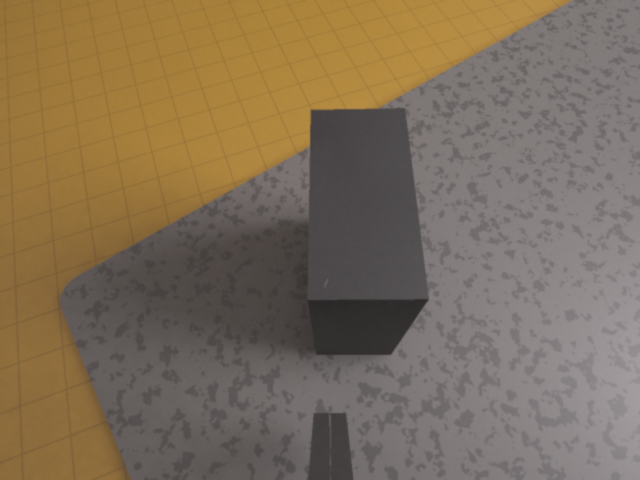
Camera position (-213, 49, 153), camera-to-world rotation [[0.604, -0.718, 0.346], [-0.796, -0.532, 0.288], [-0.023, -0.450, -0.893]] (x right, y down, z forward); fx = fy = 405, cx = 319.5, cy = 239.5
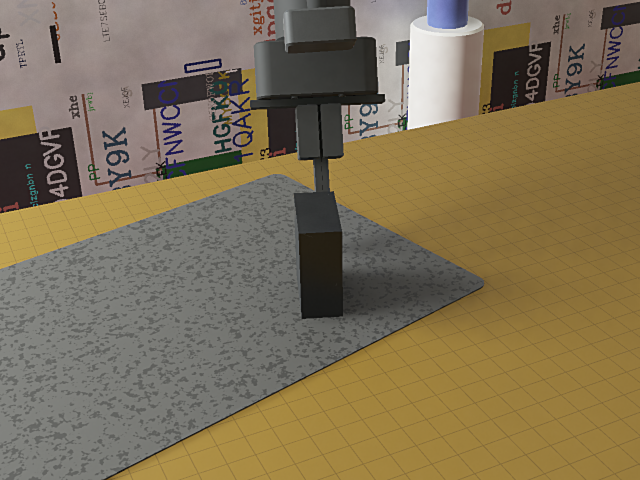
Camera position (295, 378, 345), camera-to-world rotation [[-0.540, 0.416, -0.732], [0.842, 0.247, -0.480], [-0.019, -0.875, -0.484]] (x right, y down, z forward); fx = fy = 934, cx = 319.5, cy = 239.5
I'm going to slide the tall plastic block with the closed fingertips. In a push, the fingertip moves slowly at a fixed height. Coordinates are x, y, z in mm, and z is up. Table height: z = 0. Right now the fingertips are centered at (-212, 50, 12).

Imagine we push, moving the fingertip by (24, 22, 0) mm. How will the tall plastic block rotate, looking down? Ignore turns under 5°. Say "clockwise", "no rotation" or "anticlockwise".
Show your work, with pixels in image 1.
The push goes from (330, 437) to (320, 332).
In image 1, it goes mostly up.
The center of mass is at (355, 246). Projected to the push's height, it's at (352, 269).
The push's line passes left of the center of mass.
Pushing up, left of the center of mass, turns it clockwise.
Answer: clockwise
